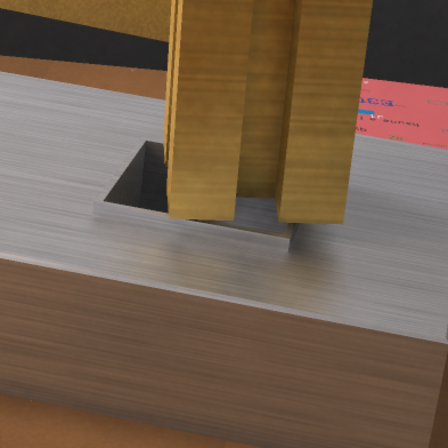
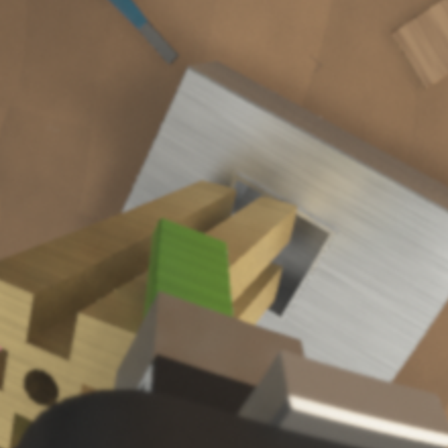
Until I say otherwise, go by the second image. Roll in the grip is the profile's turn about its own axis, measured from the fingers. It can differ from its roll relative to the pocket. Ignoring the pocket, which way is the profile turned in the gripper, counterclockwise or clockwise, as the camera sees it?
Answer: It's turned counterclockwise in the gripper.
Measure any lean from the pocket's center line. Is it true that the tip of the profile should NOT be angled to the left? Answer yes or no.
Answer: yes
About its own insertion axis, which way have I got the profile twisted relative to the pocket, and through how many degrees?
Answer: Counterclockwise, through 15.3 degrees.
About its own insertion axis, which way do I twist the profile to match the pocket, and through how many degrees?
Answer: Clockwise, through 15.3 degrees.
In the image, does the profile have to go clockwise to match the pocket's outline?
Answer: Yes.
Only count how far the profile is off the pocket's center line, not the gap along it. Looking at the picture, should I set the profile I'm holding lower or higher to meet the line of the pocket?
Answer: lower
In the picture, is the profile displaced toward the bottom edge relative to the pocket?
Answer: No
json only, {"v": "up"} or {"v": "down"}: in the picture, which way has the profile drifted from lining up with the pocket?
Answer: {"v": "up"}
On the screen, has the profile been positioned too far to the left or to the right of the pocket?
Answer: It has been positioned too far to the left.
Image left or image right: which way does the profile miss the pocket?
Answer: Image left
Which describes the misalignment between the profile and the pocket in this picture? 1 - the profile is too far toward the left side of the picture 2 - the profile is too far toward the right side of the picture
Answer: 1
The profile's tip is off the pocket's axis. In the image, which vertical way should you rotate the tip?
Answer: Up
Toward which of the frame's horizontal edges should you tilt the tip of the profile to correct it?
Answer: Toward the top edge
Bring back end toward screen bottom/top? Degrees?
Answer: Toward screen bottom, 5.1°
